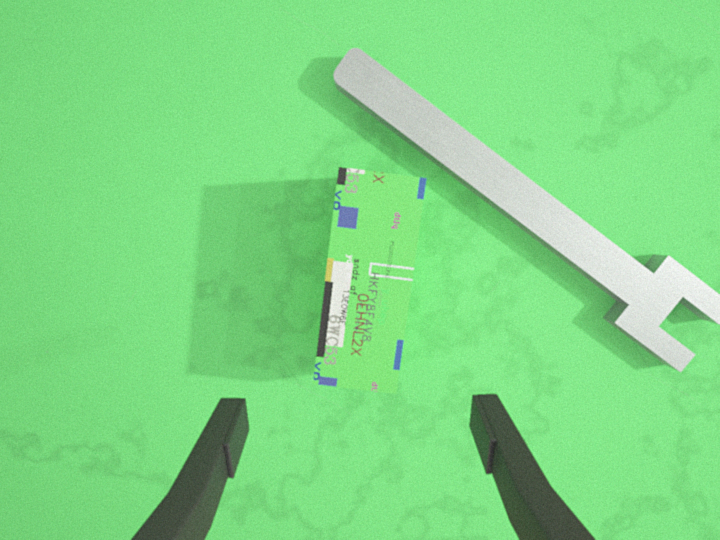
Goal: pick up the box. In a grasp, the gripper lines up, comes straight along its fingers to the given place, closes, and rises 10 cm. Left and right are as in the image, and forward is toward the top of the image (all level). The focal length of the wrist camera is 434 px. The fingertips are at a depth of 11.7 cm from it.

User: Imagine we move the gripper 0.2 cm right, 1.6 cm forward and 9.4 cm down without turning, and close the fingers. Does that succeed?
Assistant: Yes

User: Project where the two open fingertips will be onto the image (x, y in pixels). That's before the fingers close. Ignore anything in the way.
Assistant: [299, 296] and [424, 295]

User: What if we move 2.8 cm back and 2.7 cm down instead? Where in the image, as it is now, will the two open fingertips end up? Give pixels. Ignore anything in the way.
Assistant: [270, 459] and [447, 456]

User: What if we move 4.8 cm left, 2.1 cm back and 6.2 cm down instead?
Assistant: [171, 396] and [315, 394]

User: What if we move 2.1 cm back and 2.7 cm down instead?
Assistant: [269, 439] and [448, 436]

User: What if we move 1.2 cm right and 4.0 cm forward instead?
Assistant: [289, 266] and [519, 263]

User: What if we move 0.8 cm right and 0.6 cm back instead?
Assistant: [279, 435] and [500, 431]

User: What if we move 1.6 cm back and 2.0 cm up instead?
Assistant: [228, 520] and [490, 515]
